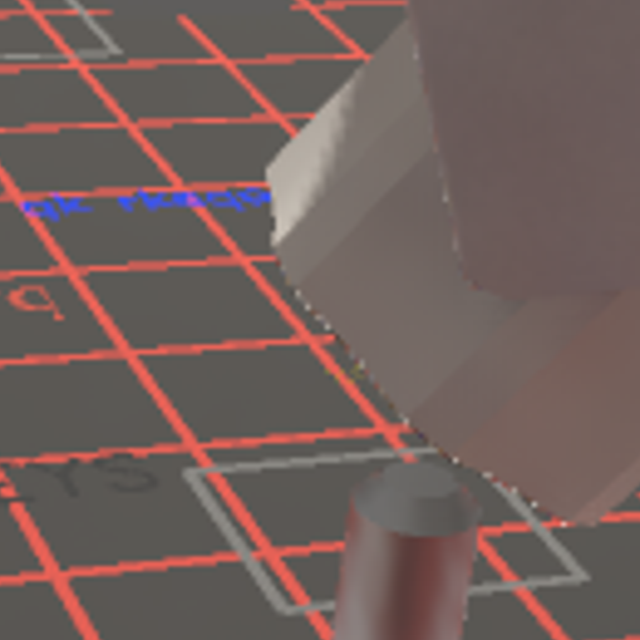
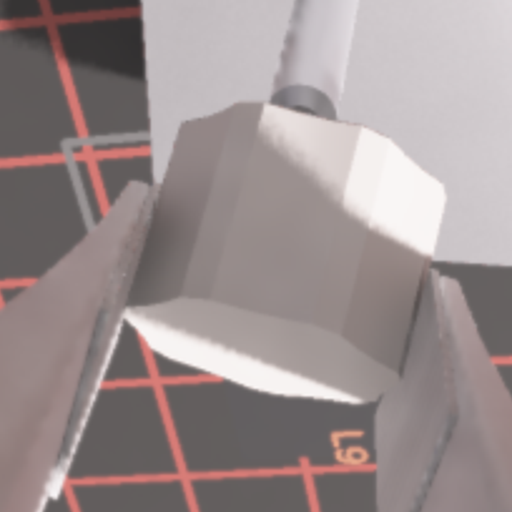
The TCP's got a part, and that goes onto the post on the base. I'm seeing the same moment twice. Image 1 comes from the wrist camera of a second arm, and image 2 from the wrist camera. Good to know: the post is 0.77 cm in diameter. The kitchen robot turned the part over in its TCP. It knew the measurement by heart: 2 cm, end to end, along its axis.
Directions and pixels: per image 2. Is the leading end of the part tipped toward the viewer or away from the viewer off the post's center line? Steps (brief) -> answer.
Leading end at (311, 169)
20 mm back along its center line: (262, 351)
If it were straight, that would be at (288, 285)
The difference has a component of 93.5 px away from the viewer
At about 8.28 px/mm, that's 93.5 / 8.28 = 11.3 mm
Its tail end leans asin(11.3 / 20) = 34° that way, so its leading end points toward the viewer
Answer: toward
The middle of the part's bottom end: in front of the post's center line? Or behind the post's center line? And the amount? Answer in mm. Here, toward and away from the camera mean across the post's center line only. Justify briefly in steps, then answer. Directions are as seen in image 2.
Image 2: leading end at (311, 169), post at (299, 124)
Image 1: leading end at (440, 340), post at (420, 479)
Let g be the gap along the axis, d the offset away from image 2's camera, and s the offset to the right in image 2
s ≈ 2.2 mm
In image 2 it looks 4.3 mm out along the axis: 0.51 g + 0.86 d - 0.01 s = 4.3
In image 1 it looks 8.0 mm out along the axis: 0.88 g + 0.07 d + 0.47 s = 8.0
Solving: g = 7.9 mm, d = 0.3 mm
Answer: 0.3 mm behind
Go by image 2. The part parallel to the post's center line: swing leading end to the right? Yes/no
no
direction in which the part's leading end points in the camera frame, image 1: [-0.64, 0.65, 0.41]
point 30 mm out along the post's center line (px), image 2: (263, 291)
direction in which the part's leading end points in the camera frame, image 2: [0.23, -0.92, 0.31]
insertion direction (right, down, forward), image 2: [0.08, -0.61, 0.79]
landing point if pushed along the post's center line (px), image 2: (319, 130)
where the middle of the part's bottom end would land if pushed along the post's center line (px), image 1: (421, 461)
